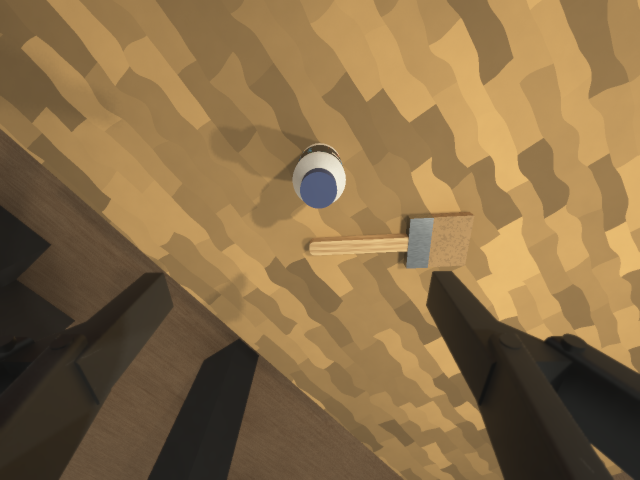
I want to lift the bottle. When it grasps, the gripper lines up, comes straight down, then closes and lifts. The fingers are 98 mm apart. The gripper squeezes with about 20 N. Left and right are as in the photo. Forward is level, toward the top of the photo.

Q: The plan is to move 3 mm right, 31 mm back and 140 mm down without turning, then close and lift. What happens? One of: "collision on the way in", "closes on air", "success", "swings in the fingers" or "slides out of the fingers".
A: closes on air

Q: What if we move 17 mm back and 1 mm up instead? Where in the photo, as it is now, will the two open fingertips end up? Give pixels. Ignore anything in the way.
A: (177, 327) and (422, 326)

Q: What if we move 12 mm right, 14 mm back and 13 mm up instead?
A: (193, 344) and (467, 343)

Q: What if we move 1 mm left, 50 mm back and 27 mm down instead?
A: (214, 337) and (395, 336)

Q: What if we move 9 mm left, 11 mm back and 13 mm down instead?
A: (170, 293) and (394, 293)
